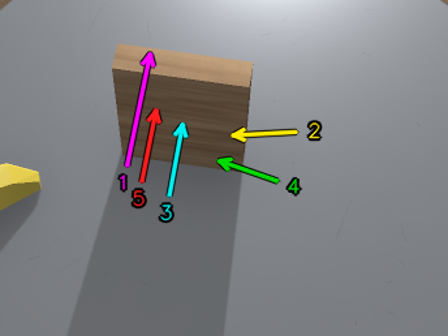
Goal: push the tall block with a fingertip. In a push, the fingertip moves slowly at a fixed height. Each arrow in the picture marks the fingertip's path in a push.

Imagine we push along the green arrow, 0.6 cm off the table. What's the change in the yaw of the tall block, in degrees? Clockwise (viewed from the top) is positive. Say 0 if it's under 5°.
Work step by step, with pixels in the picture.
The push goes from [277, 180] to [219, 160].
In the picture, it goes mostly left.
The center of mass is at [183, 111]. Projected to the push's height, it's at [183, 148].
The push's line passes through the center of mass.
Pushing left, through the center of mass, slides it with almost no turn.
Answer: 0
